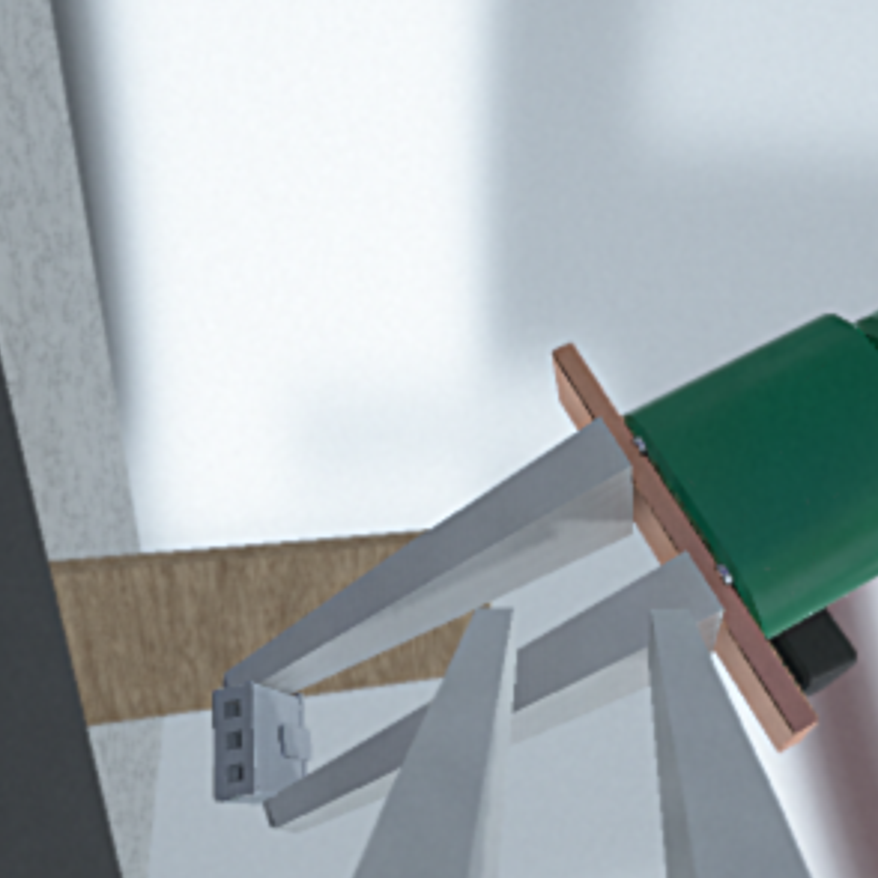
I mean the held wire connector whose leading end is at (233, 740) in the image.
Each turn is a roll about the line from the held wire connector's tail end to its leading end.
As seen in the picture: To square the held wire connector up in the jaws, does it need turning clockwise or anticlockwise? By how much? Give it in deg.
anticlockwise, 18°

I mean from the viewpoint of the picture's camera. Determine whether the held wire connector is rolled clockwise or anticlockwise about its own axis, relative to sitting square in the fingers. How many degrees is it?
clockwise, 18°

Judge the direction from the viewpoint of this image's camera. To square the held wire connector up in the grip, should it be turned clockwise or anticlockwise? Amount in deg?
anticlockwise, 18°

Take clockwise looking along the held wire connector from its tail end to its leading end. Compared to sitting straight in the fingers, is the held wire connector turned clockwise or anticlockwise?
anticlockwise
